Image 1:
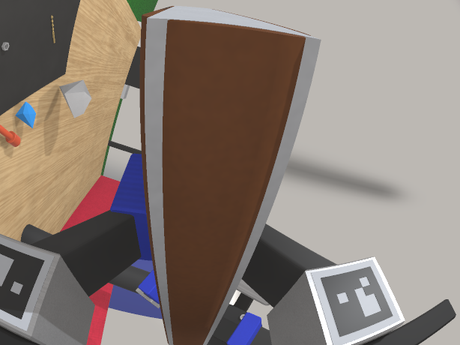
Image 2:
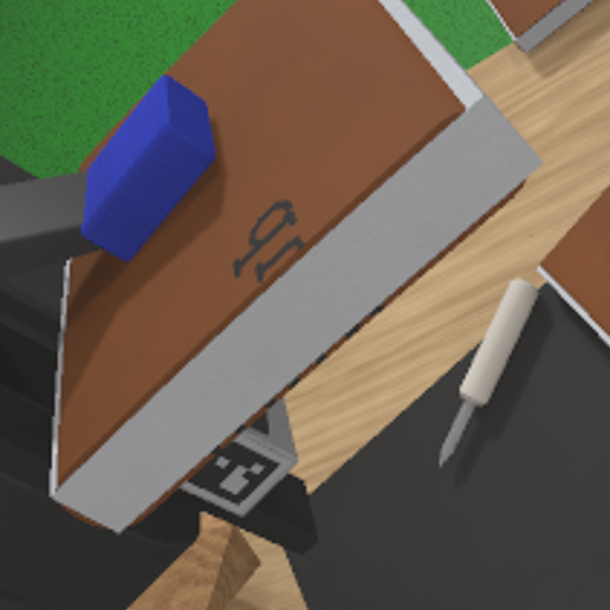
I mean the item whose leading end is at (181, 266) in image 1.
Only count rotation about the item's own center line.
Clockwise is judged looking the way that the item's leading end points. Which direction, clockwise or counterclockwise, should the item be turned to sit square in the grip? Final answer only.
Clockwise
